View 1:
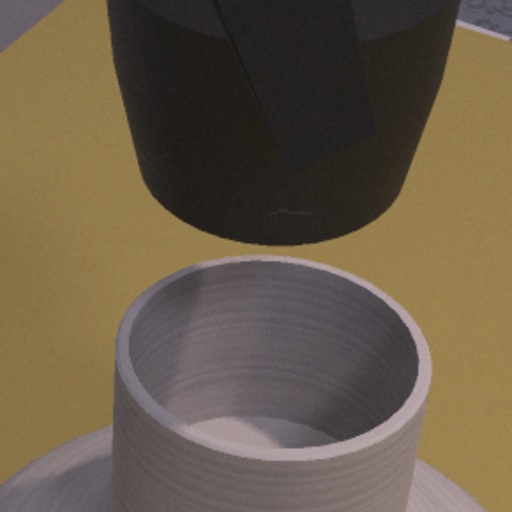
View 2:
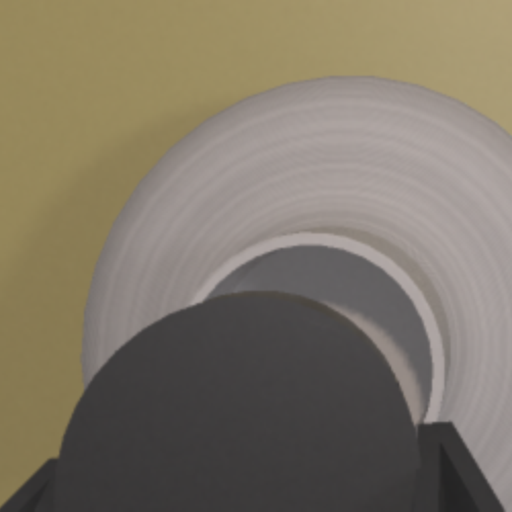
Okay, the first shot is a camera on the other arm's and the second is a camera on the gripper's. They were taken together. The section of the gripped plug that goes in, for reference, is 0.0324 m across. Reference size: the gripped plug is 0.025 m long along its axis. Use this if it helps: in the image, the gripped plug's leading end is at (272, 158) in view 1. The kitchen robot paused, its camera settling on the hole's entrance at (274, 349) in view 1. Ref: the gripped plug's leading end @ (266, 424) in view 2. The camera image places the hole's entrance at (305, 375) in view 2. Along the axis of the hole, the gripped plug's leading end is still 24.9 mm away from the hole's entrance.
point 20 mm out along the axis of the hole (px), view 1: (290, 202)
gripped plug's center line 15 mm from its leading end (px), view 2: (251, 457)
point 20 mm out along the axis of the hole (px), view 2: (282, 398)
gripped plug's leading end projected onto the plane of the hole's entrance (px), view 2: (296, 392)
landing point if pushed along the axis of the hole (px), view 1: (254, 344)
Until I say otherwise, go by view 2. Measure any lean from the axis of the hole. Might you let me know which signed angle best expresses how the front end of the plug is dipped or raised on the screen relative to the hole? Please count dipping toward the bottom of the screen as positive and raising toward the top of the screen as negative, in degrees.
-3°
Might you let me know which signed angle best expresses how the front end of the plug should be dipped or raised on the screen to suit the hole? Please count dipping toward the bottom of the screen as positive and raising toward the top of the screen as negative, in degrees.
+3°
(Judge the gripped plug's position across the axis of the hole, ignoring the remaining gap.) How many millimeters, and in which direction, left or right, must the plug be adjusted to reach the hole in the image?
1.1 mm, right
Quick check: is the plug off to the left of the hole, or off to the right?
It's off to the left.
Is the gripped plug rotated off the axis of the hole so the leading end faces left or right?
left
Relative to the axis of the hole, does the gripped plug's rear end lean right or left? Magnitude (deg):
3° right
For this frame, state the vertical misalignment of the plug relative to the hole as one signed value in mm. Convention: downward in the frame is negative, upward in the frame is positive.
-2.1 mm
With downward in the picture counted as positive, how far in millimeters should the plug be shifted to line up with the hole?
-2.1 mm
